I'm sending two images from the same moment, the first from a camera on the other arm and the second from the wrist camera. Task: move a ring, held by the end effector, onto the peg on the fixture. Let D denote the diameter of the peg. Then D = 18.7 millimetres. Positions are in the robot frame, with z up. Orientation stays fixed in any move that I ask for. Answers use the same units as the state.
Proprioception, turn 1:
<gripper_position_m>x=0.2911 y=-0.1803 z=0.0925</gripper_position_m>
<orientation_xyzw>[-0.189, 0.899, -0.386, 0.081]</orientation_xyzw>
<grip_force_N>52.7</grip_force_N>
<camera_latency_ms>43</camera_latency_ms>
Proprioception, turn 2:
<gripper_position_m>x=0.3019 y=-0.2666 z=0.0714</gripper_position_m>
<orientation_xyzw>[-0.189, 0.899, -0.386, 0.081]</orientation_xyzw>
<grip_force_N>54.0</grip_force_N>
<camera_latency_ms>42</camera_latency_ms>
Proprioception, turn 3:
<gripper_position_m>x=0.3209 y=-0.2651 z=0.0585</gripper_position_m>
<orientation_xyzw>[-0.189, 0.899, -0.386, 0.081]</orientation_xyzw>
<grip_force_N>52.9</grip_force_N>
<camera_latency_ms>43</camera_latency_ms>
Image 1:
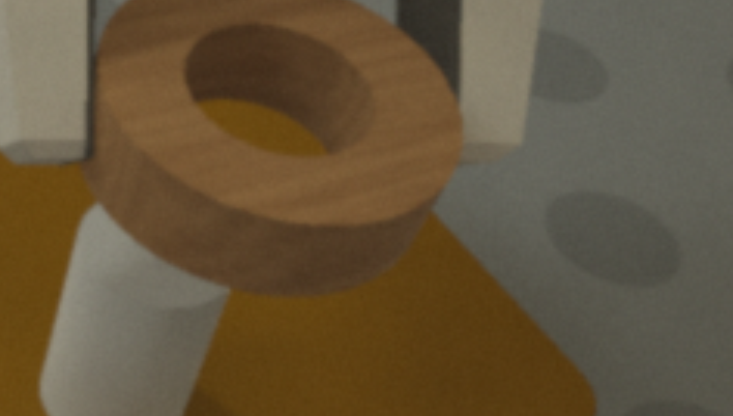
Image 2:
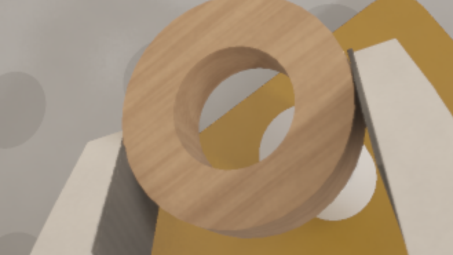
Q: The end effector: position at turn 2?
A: x=0.3019 y=-0.2666 z=0.0714
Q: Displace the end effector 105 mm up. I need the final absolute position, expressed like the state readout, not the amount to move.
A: x=0.3209 y=-0.2651 z=0.1635
